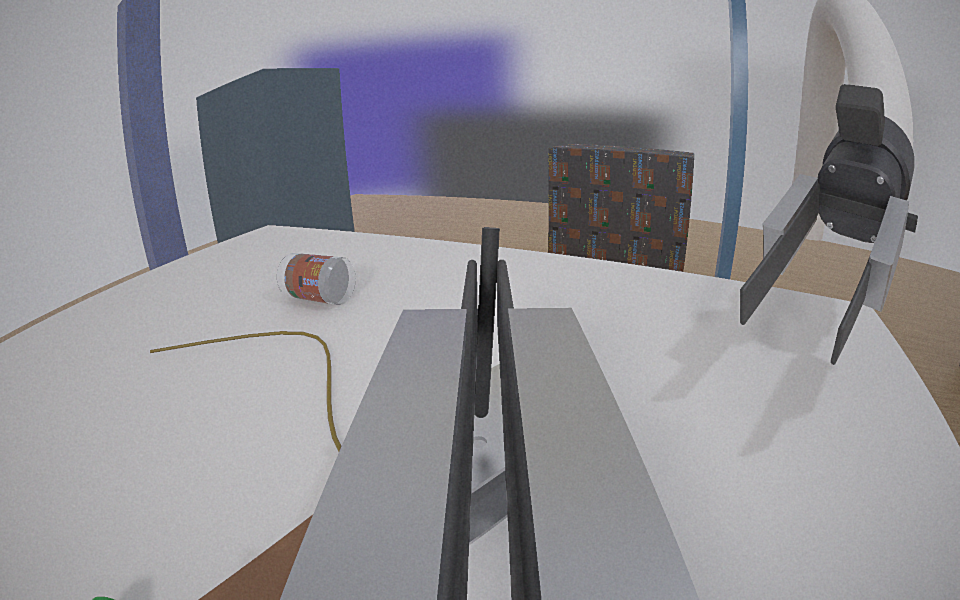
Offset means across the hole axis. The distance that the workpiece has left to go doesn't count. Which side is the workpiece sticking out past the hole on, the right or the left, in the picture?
right
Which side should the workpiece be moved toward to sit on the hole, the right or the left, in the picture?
left
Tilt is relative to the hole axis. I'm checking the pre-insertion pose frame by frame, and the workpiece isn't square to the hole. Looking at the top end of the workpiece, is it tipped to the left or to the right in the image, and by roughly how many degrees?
To the right, about 5°
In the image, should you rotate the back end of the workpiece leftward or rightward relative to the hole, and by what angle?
Leftward, 5°
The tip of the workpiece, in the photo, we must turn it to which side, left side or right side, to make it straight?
right
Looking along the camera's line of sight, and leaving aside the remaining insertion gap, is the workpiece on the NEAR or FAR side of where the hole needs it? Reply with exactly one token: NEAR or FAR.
FAR
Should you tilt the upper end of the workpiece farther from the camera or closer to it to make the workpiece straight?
closer
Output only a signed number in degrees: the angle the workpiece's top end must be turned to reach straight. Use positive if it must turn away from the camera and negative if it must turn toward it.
-9
